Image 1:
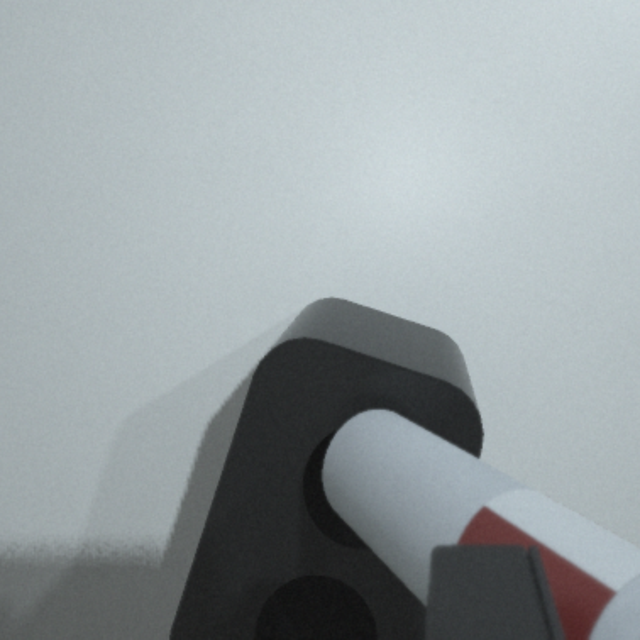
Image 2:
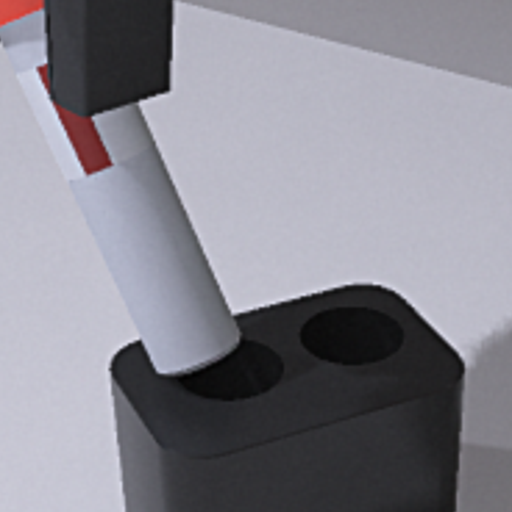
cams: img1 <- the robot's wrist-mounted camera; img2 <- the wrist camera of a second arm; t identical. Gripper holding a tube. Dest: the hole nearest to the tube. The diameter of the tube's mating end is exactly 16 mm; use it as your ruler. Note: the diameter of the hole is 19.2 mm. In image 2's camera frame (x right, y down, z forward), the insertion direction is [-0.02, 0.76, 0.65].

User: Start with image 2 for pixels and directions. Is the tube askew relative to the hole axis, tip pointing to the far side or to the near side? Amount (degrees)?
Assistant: near side, 19 degrees

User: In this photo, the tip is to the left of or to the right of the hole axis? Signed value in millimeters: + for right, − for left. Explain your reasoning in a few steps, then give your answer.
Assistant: Tip at (200, 356), hole at (229, 368)
Gap along the axis ≈ 4.4 mm
Pushed straight in, it lands at (202, 377)
Its miss has a component of 28.4 px left
Scale that way ≈ 5.7 px/mm
Offset = 28.4 / 5.7 = 5.0 mm
Answer: -5.0

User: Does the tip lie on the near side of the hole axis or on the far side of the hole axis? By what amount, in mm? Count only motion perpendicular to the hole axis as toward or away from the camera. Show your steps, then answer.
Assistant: Image 2: tip at (200, 356), hole at (229, 368)
Image 1: tip at (370, 463), hole at (363, 486)
Let g be the gap along the axis, d the offset away from image 2's camera, and s the offset to the right in image 2
s ≈ -5.0 mm
In image 2 it looks 2.3 mm out along the axis: 0.82 g + 0.58 d + 0.01 s = 2.3
In image 1 it looks 0.5 mm across the axis (right is positive): 0.87 d - 0.5 s = 0.5
Solving: g = 4.5 mm, d = -2.3 mm
Answer: near side, 2.3 mm

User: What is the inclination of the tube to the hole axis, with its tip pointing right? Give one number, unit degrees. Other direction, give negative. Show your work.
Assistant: Tip at (200, 356)
50 mm back along its center line: (75, 83)
If it were straight, that would be at (183, 87)
The difference has a component of 112.0 px left
At about 6.42 px/mm, that's 112.0 / 6.42 = 17.4 mm
Its rear end leans asin(17.4 / 50) = 20° that way, so its tip points right
Answer: 20
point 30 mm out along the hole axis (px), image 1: (343, 611)
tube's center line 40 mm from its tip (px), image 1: (536, 590)
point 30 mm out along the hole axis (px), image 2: (222, 219)
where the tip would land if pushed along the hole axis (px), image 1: (372, 451)

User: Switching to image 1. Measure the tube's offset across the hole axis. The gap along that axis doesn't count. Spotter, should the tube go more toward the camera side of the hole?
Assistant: No

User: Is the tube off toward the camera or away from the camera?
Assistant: toward the camera
